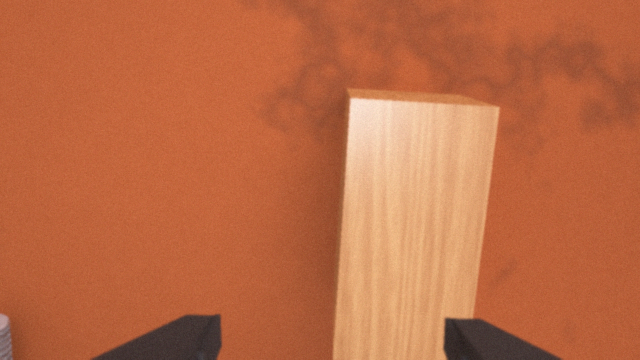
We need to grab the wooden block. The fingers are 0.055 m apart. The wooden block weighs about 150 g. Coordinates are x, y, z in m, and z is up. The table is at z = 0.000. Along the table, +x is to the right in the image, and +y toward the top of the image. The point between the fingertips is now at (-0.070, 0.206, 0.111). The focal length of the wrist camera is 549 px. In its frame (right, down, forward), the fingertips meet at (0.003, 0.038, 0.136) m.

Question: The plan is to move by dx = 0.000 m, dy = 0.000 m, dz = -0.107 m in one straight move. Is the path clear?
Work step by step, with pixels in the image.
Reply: Path of the gripper's tip: (332, 331) to (332, 212)
Height above the table: 0.111 m to 0.005 m
After 0.055 m, a finger hits the wooden block at (413, 243).
Answer: No
